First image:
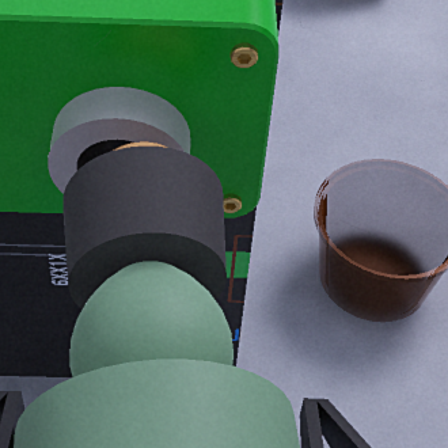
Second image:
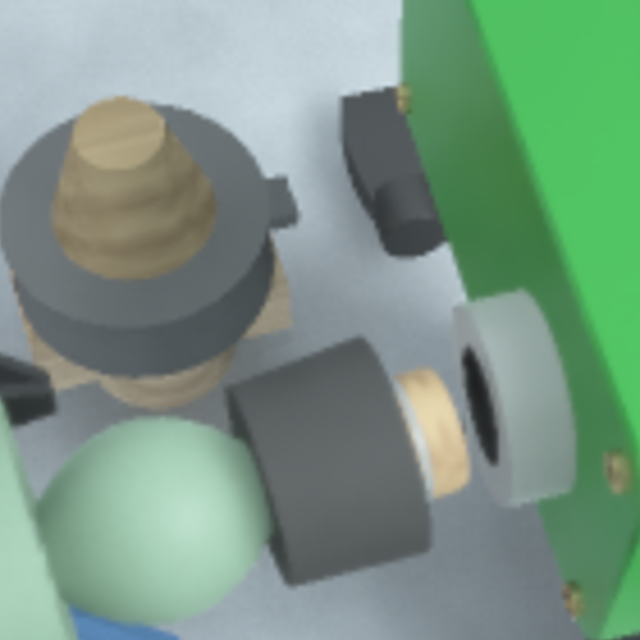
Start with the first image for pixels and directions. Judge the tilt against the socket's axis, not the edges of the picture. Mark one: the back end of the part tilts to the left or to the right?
right
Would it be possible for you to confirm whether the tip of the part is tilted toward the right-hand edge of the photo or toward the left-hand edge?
It is tilted toward the left-hand edge.
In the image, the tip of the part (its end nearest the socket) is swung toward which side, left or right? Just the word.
left
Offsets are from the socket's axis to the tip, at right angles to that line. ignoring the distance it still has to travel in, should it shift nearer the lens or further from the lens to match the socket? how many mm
further from the lens, 5.8 mm
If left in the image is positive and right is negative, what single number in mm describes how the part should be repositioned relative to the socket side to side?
+3.6 mm
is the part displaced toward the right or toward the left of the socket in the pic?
toward the right
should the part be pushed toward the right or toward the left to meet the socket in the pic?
toward the left
